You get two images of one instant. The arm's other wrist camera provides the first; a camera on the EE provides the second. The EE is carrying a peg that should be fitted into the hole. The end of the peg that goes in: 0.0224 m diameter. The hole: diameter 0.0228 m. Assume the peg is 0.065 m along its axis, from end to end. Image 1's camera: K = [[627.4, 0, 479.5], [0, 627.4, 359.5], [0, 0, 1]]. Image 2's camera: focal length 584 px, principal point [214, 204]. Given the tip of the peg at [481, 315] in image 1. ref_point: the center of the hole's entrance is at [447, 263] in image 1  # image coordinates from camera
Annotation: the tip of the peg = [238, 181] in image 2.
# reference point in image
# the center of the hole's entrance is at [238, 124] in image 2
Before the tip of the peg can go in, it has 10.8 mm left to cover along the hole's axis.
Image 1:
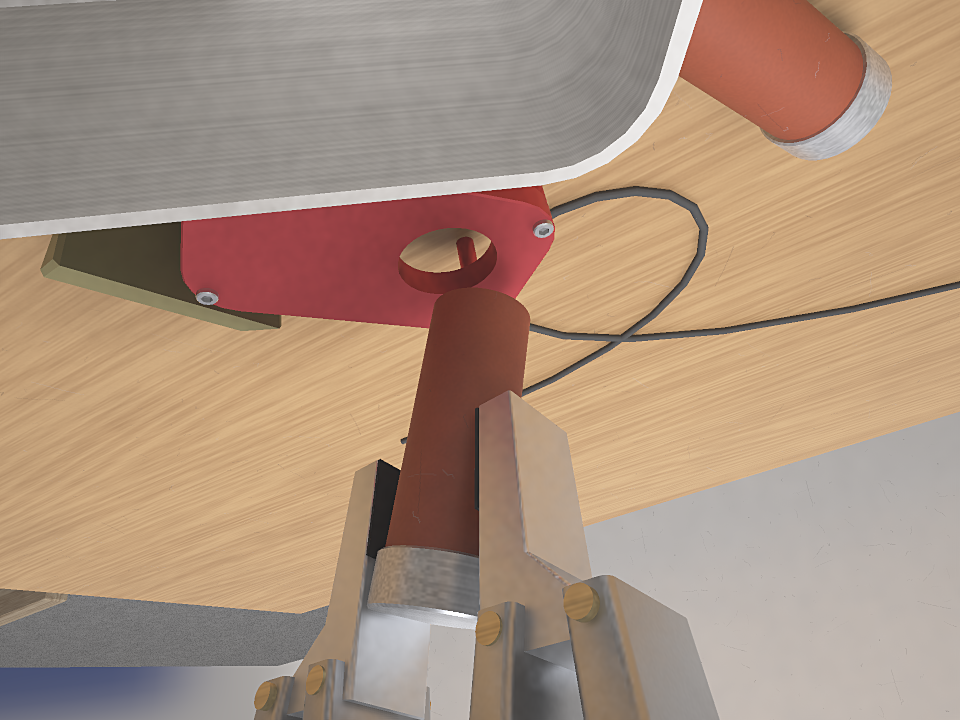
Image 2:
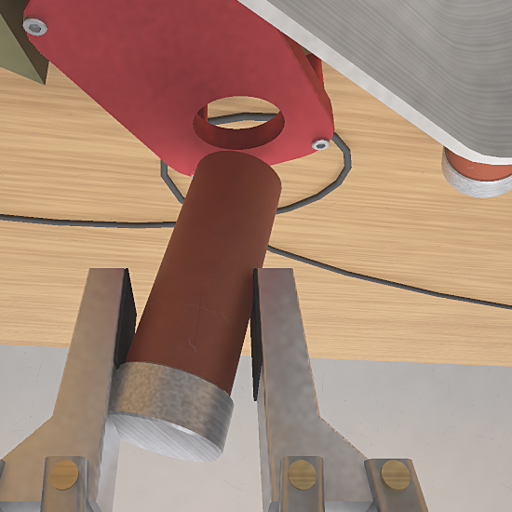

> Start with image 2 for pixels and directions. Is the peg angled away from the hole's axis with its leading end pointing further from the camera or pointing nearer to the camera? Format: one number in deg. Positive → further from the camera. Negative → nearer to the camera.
10
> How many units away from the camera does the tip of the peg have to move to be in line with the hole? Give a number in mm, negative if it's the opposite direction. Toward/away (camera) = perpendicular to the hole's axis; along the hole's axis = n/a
-9
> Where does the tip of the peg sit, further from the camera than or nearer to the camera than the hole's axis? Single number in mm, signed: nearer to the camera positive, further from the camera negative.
-9
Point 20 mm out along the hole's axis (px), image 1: [460, 335]
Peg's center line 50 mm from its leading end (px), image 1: [447, 535]
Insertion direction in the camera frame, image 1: [-0.16, -0.85, 0.51]
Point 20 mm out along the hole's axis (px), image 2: [240, 195]
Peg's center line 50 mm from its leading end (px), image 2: [181, 365]
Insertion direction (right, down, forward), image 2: [0.00, -0.89, 0.46]
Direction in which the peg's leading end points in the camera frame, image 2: [0.26, -0.78, 0.57]
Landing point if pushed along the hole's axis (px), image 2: [237, 145]
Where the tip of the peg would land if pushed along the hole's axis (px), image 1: [474, 279]
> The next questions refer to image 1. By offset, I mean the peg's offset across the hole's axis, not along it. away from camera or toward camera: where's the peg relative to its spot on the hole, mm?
away from camera, 8 mm
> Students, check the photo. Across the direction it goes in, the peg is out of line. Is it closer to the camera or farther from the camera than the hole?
Farther
